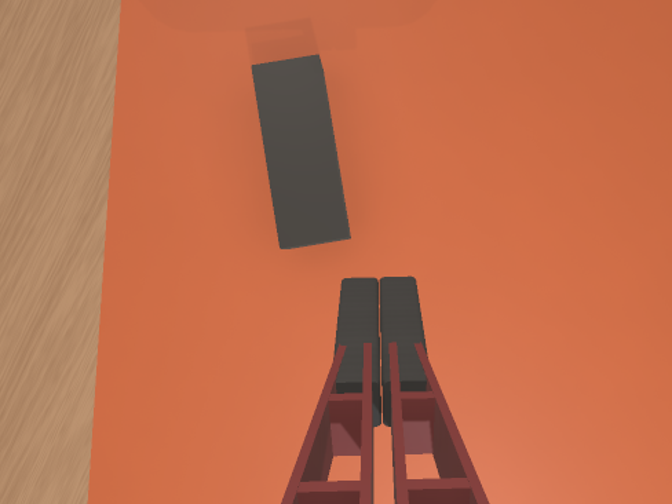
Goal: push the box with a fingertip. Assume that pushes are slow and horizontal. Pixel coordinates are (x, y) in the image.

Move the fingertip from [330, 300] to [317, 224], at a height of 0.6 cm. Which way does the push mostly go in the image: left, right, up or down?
up

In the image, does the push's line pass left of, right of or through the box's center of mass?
Through it

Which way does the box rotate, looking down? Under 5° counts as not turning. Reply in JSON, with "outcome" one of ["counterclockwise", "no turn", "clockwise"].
{"outcome": "no turn"}
